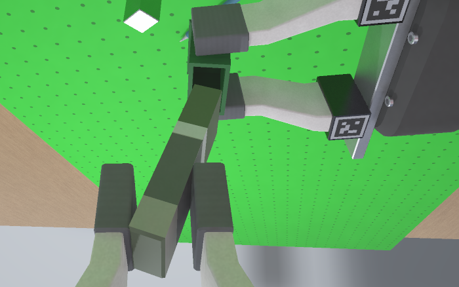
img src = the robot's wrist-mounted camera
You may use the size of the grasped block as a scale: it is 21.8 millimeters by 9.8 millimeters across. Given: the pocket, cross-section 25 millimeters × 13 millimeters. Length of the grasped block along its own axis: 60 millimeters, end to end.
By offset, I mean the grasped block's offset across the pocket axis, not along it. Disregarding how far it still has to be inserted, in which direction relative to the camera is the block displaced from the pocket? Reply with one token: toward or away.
toward
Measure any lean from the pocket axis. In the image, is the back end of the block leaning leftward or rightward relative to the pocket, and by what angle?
Leftward, 14°
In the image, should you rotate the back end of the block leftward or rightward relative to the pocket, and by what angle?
Rightward, 14°
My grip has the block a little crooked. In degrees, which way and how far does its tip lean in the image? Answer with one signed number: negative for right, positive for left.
-14°
